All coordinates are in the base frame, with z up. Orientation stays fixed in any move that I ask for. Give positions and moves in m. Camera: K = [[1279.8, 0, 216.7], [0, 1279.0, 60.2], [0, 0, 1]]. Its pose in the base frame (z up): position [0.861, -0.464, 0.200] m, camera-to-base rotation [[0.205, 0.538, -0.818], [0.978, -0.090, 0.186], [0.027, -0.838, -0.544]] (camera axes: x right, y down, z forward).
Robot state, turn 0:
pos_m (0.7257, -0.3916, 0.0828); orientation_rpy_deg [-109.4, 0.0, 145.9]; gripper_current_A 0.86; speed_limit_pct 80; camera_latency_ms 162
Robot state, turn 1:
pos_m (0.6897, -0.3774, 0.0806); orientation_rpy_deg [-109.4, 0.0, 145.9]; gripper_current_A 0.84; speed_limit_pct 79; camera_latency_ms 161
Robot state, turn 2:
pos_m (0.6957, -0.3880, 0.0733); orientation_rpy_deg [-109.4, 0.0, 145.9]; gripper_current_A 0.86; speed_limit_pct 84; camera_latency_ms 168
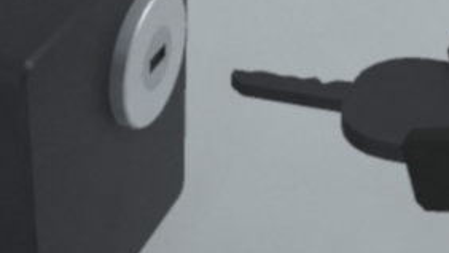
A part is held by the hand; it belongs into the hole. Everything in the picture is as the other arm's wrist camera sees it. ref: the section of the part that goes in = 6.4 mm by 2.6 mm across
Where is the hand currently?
(0.6957, -0.3880, 0.0733)
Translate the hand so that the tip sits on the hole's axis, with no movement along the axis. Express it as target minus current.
(0.0000, 0.0000, 0.0001)
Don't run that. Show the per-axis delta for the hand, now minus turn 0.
(-0.0300, 0.0036, -0.0095)
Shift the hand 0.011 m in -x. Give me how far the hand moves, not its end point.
(-0.0110, 0.0000, 0.0000)
